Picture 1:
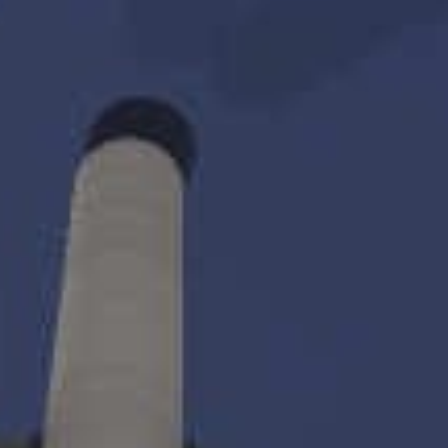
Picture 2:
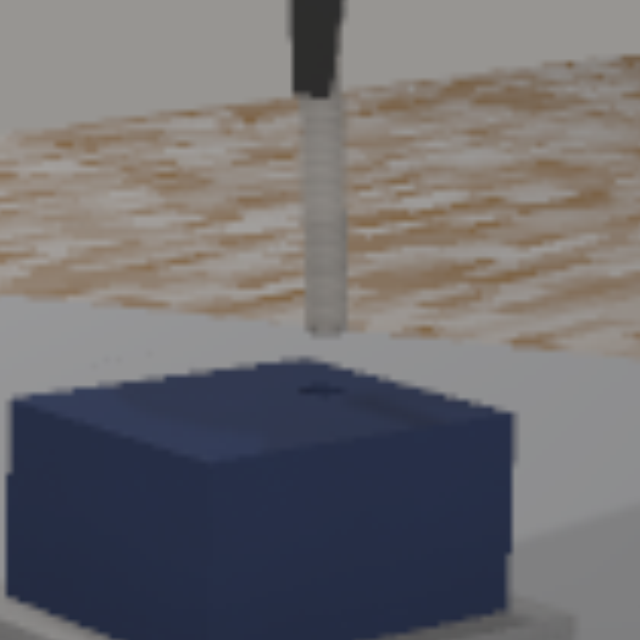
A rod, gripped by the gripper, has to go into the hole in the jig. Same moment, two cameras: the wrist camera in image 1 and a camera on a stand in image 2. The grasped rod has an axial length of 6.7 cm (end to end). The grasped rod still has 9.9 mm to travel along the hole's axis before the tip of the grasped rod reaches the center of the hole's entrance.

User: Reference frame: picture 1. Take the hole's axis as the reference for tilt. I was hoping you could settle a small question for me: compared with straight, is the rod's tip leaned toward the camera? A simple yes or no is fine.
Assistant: Yes

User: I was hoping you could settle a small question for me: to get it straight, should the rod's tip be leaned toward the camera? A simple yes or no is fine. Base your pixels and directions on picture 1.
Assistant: No
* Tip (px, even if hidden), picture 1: (129, 184)
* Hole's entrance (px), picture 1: (140, 150)
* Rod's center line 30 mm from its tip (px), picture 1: (117, 375)
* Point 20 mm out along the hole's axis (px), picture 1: (135, 242)
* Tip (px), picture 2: (327, 333)
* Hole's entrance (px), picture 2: (322, 390)
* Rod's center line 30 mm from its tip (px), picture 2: (323, 160)
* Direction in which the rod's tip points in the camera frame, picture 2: [0.02, 1.00, 0.06]
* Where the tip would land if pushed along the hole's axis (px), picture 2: (325, 389)
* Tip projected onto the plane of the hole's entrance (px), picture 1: (132, 141)
